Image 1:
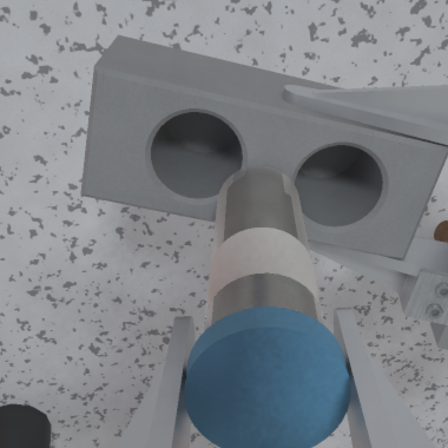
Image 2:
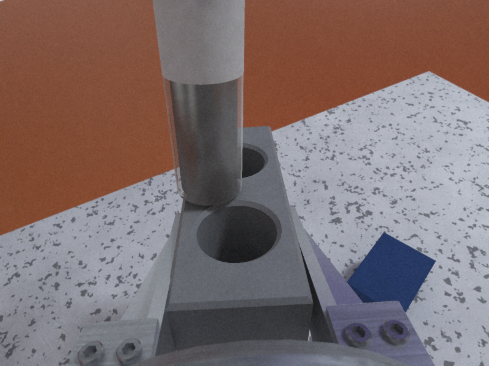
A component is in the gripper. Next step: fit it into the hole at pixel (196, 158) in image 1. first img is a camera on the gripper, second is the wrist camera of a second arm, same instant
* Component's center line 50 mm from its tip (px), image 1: (262, 292)
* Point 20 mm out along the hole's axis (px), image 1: (191, 188)
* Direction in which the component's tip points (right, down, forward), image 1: [-0.01, -0.47, 0.88]
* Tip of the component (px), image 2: (209, 187)

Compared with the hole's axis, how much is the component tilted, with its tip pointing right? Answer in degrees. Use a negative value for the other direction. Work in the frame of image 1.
1

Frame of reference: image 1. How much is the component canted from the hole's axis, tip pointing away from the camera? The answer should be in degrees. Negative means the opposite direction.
3

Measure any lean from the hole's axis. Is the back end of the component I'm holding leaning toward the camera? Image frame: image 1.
Yes.
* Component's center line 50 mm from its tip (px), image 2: (201, 42)

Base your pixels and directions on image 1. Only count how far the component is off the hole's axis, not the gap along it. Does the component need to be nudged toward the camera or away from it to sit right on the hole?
Toward it

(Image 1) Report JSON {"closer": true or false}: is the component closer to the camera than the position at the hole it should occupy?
{"closer": false}
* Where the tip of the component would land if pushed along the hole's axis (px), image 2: (209, 189)
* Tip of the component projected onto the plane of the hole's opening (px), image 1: (258, 202)
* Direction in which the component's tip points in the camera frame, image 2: [0.00, 0.82, 0.58]
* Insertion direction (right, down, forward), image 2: [0.05, 0.80, 0.59]
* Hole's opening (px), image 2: (233, 159)
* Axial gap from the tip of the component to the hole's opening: 0.0008 m
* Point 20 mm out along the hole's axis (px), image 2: (230, 114)
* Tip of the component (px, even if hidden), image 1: (258, 203)

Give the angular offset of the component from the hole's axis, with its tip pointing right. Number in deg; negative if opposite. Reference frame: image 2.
-3

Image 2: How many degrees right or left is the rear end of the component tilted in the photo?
3° right.

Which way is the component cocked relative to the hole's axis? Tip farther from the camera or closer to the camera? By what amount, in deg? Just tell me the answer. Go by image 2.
Closer, 1 deg

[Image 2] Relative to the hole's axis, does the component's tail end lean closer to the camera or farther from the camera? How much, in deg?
Farther, 1 deg
